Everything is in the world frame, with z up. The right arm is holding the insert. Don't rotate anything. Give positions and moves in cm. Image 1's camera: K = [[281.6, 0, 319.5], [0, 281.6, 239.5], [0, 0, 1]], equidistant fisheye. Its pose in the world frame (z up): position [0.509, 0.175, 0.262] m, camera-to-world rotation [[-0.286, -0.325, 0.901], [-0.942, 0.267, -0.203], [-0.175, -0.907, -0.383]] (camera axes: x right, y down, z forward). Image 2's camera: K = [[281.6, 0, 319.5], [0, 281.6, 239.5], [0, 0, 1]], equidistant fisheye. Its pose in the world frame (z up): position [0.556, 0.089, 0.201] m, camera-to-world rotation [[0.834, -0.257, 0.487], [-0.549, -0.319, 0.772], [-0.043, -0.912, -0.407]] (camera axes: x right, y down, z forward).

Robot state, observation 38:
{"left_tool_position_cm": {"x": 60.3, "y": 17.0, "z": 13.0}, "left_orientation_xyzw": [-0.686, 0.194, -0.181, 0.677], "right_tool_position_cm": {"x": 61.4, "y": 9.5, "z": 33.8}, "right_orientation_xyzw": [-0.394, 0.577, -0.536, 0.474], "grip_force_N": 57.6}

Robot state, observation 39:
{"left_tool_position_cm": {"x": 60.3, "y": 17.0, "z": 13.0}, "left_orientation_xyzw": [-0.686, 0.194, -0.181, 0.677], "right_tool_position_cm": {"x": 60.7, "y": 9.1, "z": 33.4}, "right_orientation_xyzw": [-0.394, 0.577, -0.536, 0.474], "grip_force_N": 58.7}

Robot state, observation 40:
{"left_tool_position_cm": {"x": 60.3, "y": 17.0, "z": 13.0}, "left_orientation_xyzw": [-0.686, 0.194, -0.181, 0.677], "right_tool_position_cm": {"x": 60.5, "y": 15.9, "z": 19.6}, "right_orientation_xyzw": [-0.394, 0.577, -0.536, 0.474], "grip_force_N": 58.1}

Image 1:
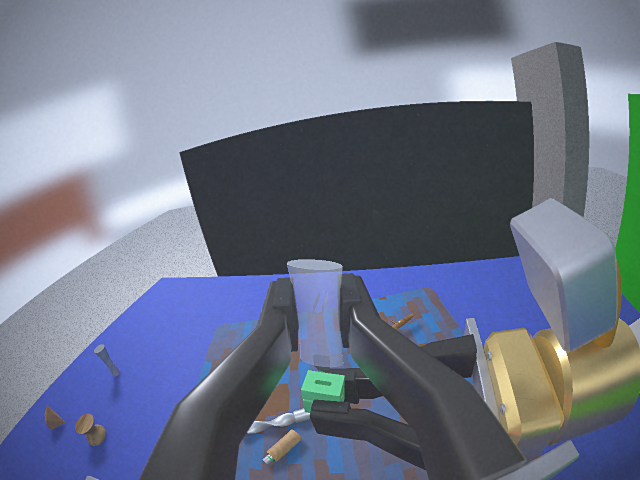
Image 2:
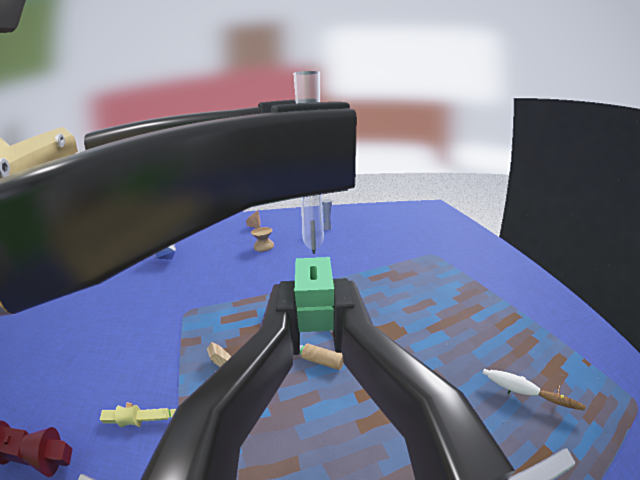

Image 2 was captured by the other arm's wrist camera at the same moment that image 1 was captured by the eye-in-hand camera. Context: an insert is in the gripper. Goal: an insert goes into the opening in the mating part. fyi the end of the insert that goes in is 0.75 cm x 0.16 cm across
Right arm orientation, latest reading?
[-0.394, 0.577, -0.536, 0.474]
